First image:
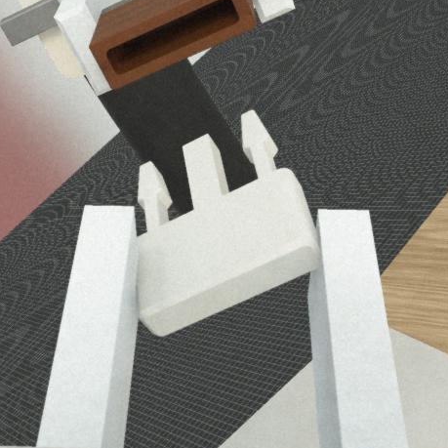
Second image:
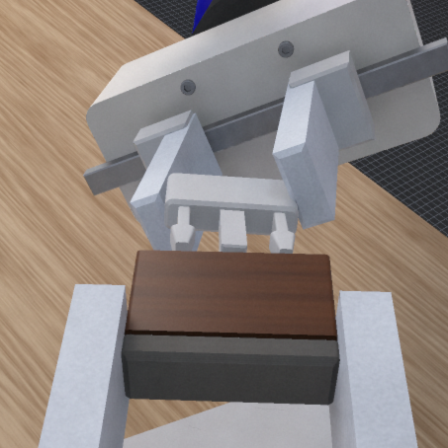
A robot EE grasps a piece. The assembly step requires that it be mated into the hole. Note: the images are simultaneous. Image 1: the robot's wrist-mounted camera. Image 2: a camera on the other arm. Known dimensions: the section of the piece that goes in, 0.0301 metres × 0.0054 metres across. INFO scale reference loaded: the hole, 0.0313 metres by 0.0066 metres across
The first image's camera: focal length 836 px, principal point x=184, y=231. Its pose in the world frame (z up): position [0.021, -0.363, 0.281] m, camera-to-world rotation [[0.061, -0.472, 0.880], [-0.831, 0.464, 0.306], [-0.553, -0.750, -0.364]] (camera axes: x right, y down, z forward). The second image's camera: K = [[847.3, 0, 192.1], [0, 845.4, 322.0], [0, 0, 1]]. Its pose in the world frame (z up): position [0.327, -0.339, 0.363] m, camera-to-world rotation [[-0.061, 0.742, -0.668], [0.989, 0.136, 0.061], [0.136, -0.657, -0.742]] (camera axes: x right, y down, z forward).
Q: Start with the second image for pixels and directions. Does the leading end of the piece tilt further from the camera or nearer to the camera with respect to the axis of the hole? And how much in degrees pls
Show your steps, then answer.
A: Leading end at x=233, y=256
30 mm back along its center line: x=230, y=206
If it were straight, that would be at x=235, y=181
The difference has a component of 22.7 px further from the camera
At about 3.16 px/mm, that's 22.7 / 3.16 = 7.2 mm
Its back end leans asin(7.2 / 30) = 14° that way, so its leading end points nearer to the camera
=> 14° nearer

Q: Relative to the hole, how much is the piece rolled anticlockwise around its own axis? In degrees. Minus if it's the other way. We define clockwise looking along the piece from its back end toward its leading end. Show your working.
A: Across its leading end, its midline runs from x=175, y=252 to x=291, y=259
Matched to the hole, that would run from x=175, y=255 to x=291, y=256
So it's rolled about 4° anticlockwise
=> 4

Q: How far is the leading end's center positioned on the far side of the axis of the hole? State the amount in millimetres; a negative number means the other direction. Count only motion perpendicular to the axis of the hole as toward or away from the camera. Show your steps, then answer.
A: The second image: leading end at x=233, y=256, hole at x=232, y=275
The first image: leading end at x=200, y=147, hole at x=171, y=36
Let g be the gap along the axis, d the offset away from the second image's camera, and s the offset to the right in the second image
s ≈ 0.2 mm
In the second image it looks 4.4 mm out along the axis: 0.66 g - 0.76 d = 4.4
In the first image it looks 21.7 mm out along the axis: 0.32 g + 0.81 d + 0.5 s = 21.7
Solving: g = 25.7 mm, d = 16.5 mm
=> 16.5

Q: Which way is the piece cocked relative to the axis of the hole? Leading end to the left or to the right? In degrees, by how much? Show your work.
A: Leading end at x=233, y=256
30 mm back along its center line: x=230, y=206
If it were straight, that would be at x=235, y=181
The difference has a component of 4.4 px to the left
At about 3.85 px/mm, that's 4.4 / 3.85 = 1.1 mm
Its back end leans asin(1.1 / 30) = 2° that way, so its leading end points to the right
=> 2° right

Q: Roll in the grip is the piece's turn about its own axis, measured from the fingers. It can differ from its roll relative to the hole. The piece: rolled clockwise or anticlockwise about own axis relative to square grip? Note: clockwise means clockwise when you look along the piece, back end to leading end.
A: Anticlockwise
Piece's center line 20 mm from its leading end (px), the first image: x=213, y=210
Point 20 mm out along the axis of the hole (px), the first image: x=168, y=67
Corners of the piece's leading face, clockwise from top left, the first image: x=138, y=166, x=253, y=108, x=264, y=127, x=151, y=183
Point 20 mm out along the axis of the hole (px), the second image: x=233, y=213
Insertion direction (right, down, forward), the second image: [-0.05, 0.70, -0.72]
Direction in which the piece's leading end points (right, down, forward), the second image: [-0.01, 0.51, -0.86]
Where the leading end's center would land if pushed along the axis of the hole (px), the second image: x=231, y=334
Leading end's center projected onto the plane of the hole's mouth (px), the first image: x=201, y=99
